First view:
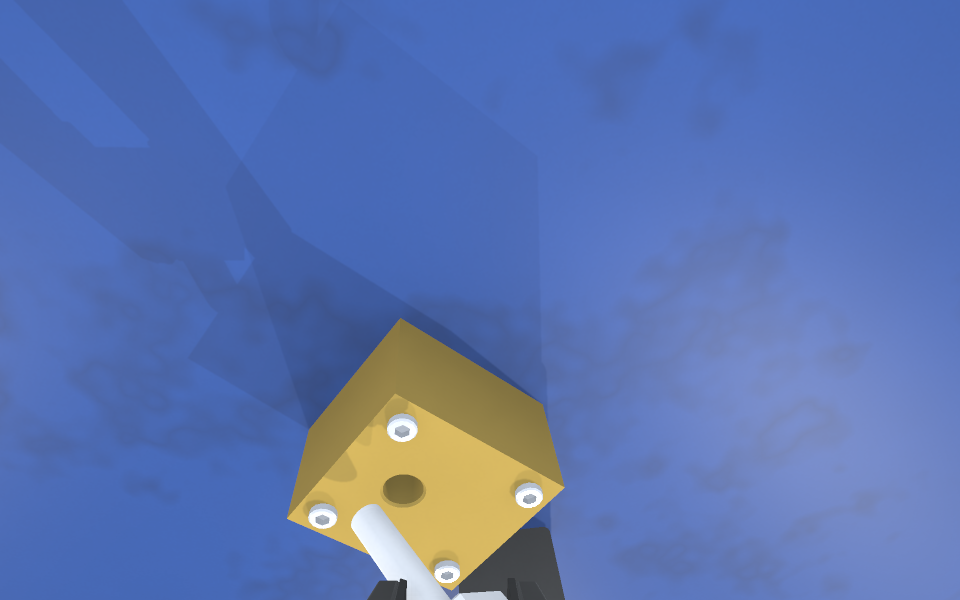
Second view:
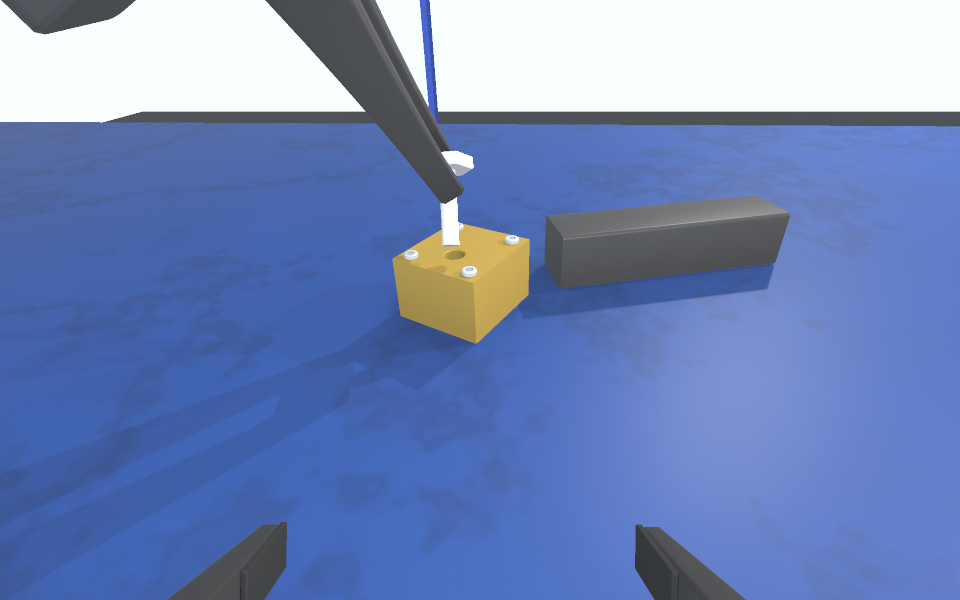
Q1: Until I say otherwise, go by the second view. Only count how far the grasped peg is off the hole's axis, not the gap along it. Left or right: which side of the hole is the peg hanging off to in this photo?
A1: left
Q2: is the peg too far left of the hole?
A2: yes
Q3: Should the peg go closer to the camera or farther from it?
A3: Farther
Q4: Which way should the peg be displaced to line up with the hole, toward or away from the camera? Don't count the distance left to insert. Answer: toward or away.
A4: away
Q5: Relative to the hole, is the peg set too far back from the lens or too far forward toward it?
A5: Too far forward toward the lens, 7 mm.
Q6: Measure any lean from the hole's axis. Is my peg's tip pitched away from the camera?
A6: No.
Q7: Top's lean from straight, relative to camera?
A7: 32° away from the camera.
